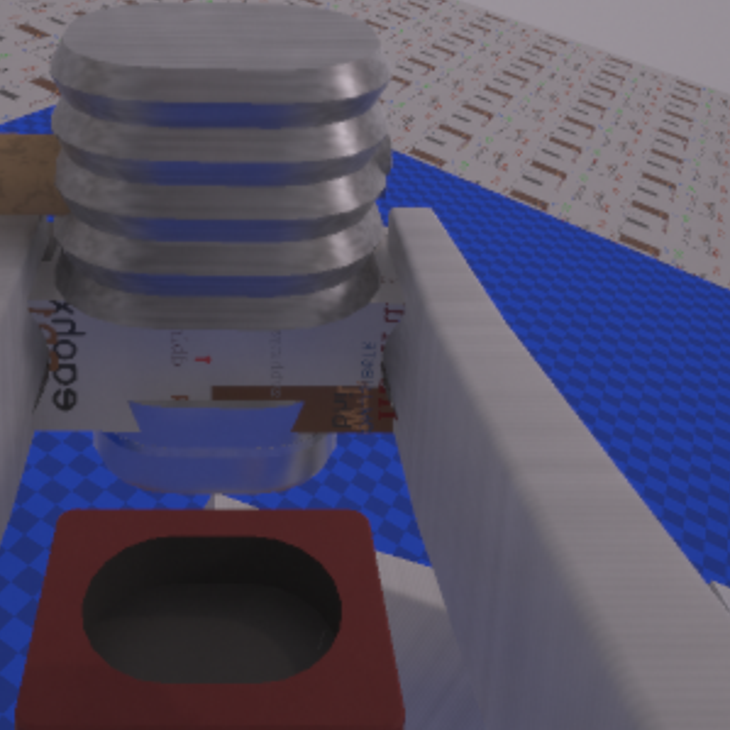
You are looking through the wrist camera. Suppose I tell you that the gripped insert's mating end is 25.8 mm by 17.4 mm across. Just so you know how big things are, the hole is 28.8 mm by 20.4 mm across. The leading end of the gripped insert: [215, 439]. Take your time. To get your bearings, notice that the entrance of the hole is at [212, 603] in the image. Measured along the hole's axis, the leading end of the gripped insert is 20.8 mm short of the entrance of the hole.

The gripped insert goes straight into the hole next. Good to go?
Yes. It's lined up and straight, so guide it straight in.
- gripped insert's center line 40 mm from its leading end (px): [220, 80]
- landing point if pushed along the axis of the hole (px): [212, 603]
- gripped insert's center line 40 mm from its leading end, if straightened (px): [220, 80]
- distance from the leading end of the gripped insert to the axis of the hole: 0.0 mm
